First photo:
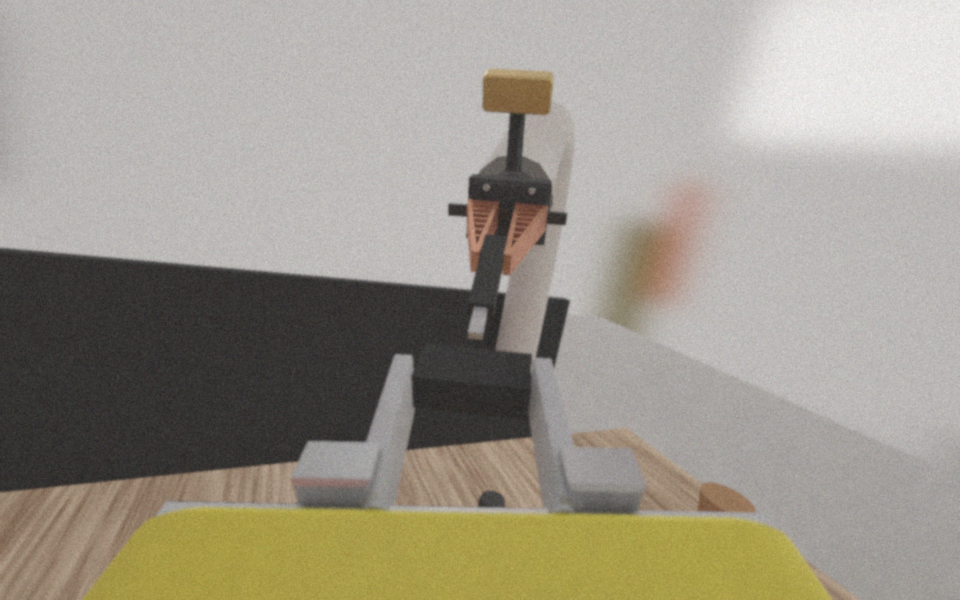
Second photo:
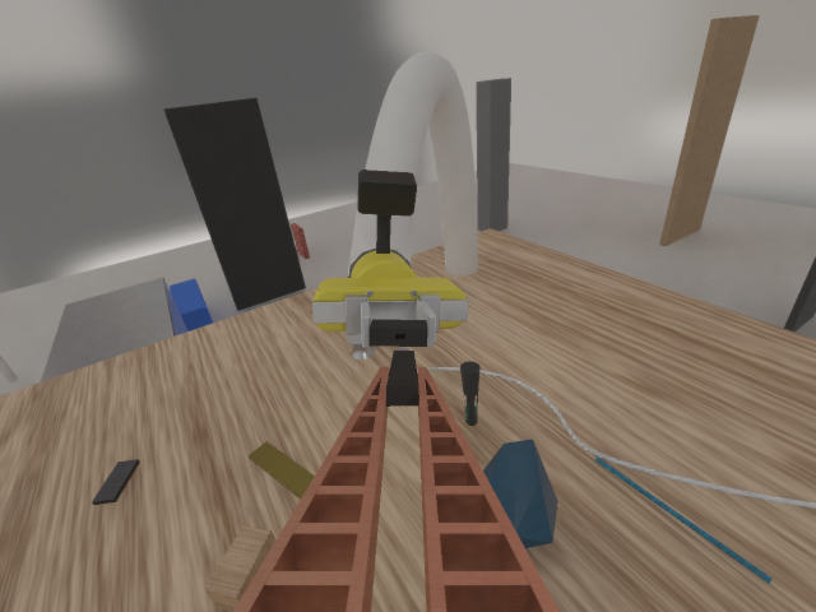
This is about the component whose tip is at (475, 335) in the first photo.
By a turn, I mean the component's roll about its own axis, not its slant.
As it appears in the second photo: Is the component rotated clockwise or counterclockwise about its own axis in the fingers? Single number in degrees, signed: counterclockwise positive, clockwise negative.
0
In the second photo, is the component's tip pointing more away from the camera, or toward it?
Away
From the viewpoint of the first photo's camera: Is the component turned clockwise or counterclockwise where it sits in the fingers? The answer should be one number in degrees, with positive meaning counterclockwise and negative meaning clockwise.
0
